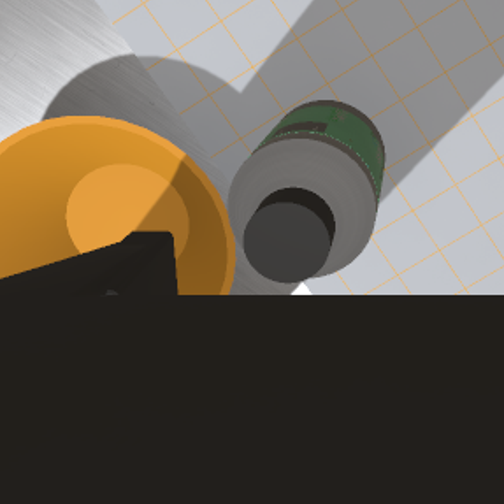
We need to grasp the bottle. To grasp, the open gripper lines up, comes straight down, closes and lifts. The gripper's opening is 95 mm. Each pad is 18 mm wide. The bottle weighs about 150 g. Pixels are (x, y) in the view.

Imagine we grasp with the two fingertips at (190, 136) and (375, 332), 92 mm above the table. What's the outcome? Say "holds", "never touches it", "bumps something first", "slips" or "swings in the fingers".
holds
